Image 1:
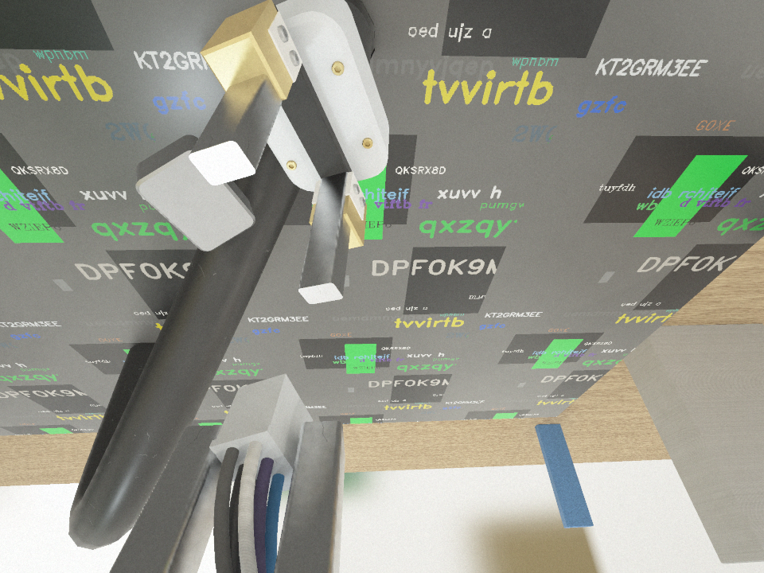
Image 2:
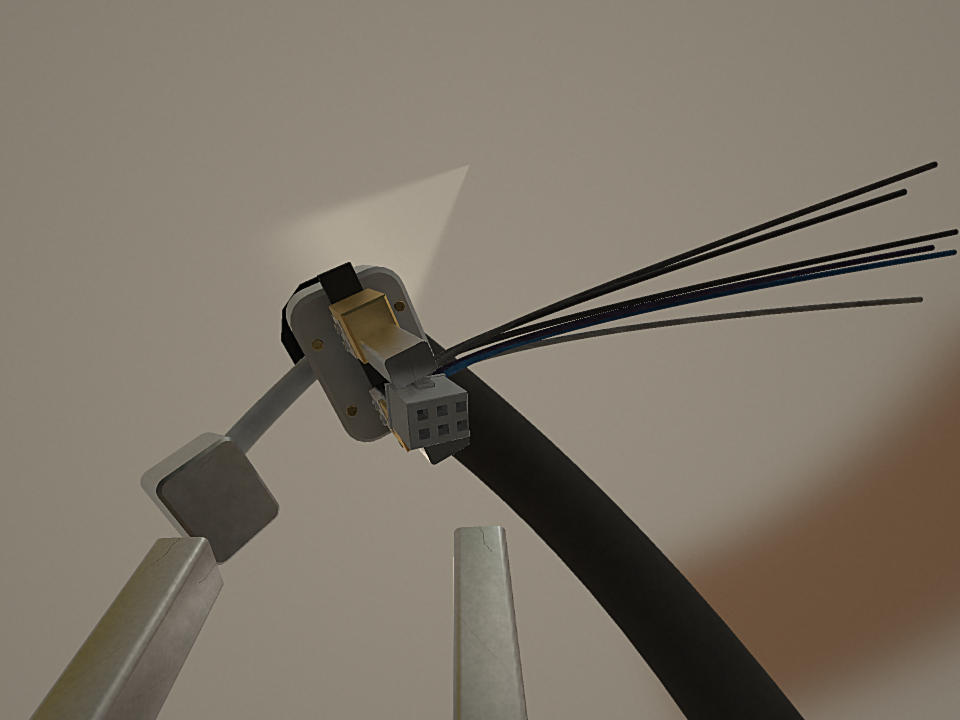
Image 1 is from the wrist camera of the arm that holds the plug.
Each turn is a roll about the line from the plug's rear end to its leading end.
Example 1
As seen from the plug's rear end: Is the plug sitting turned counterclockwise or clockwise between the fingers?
Counterclockwise

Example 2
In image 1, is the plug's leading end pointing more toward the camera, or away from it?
Away
